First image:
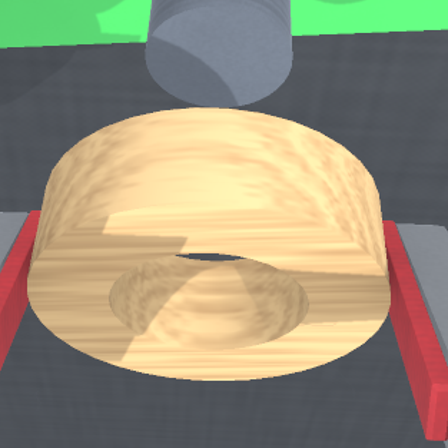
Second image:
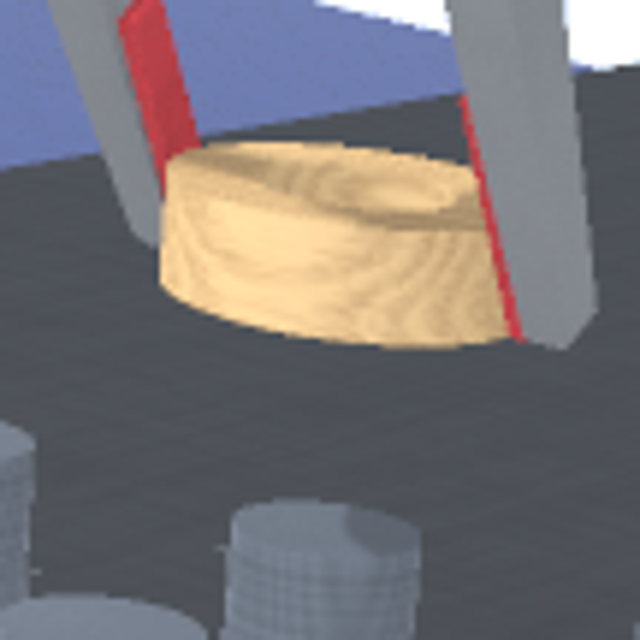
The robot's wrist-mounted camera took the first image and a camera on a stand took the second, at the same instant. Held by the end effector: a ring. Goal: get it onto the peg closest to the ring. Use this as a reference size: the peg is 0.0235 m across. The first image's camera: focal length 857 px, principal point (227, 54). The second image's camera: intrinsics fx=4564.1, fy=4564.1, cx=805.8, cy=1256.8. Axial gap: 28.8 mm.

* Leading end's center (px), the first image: (212, 213)
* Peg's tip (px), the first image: (218, 60)
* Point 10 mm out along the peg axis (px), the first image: (216, 107)
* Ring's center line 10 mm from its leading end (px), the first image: (209, 279)
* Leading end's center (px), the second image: (347, 298)
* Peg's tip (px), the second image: (327, 528)
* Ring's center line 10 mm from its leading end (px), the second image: (354, 215)
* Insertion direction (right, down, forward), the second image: [-0.13, 0.90, 0.41]
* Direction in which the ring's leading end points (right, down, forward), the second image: [-0.13, 0.90, 0.41]
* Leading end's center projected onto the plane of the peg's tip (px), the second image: (327, 528)
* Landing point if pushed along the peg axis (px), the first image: (218, 60)
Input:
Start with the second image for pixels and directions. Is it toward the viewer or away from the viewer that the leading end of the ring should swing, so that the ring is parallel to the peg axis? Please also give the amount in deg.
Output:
0.0 deg
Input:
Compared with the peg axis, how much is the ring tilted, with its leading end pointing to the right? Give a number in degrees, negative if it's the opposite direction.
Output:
0.0
